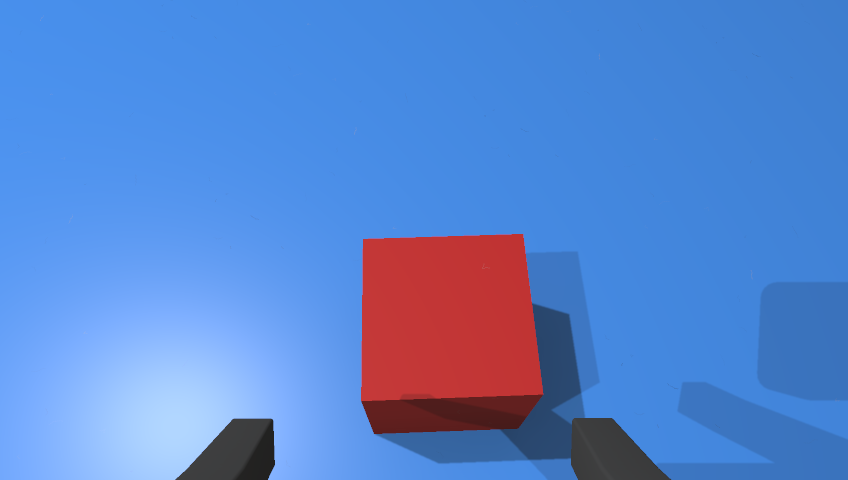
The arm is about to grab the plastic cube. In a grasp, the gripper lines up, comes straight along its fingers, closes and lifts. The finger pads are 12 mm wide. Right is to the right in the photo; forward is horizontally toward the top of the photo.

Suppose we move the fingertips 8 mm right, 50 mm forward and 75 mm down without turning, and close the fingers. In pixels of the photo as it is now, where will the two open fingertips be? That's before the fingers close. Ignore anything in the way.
(352, 340) and (537, 340)

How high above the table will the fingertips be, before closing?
52 mm

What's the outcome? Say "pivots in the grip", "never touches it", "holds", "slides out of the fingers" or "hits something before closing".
holds
